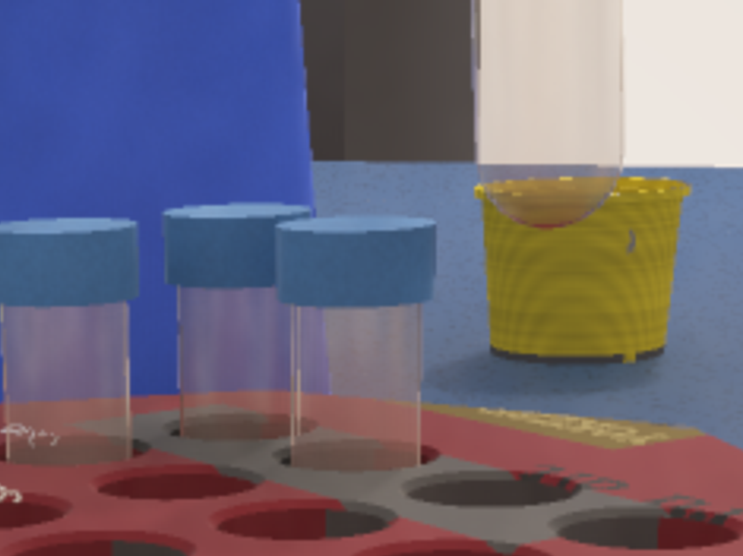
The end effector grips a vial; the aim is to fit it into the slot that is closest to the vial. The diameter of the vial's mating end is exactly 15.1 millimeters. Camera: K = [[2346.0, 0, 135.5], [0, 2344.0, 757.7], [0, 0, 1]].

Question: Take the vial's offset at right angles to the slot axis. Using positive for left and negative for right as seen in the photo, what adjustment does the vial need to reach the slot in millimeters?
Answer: +5.8 mm
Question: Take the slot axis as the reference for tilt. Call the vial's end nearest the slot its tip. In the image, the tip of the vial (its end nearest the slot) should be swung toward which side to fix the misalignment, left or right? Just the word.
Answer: left
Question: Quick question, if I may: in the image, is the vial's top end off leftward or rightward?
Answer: It is off 3° leftward.
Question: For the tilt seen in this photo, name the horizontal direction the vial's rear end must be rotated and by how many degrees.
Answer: Right, 3°
